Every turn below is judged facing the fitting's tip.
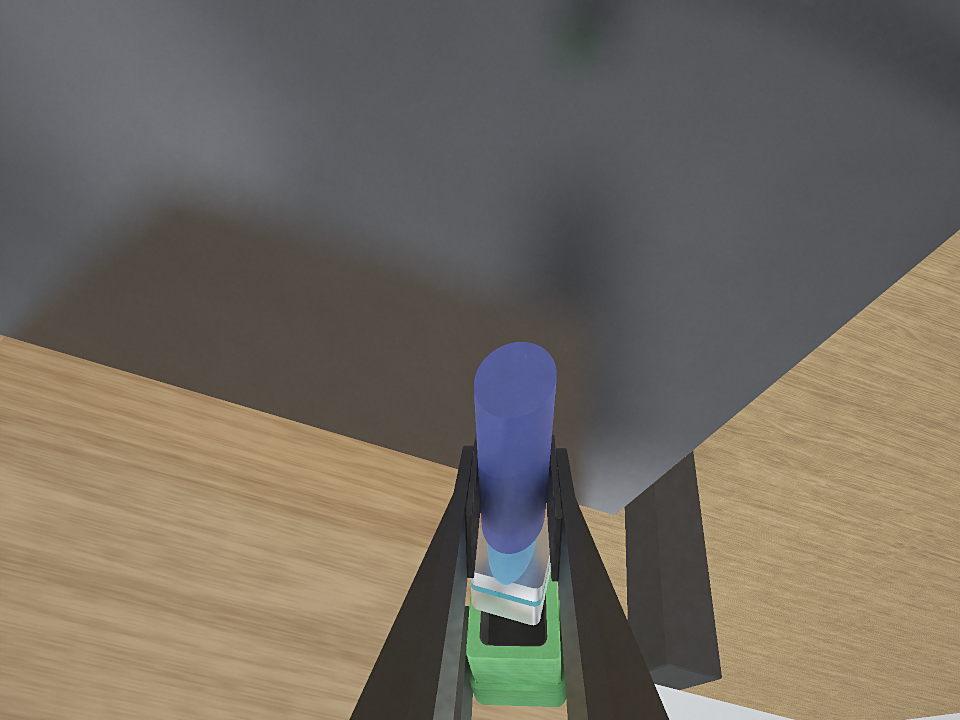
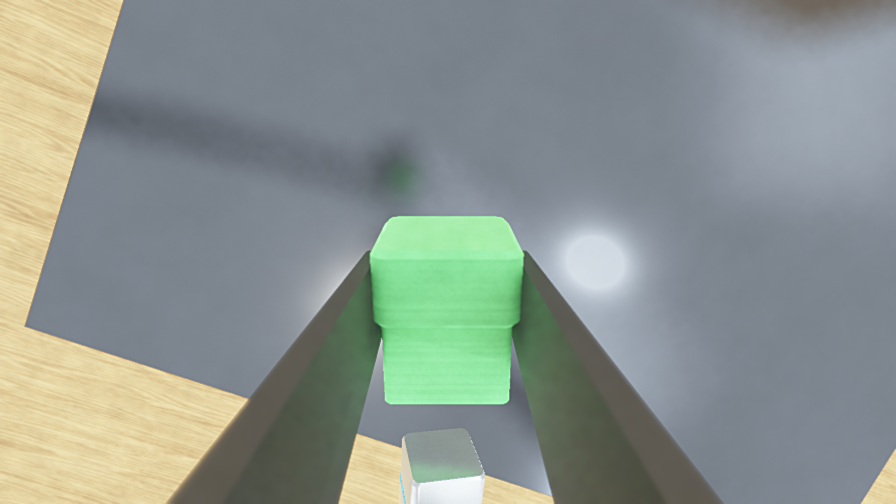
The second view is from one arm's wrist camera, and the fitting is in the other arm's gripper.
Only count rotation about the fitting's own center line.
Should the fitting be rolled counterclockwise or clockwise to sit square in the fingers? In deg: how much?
13 deg clockwise
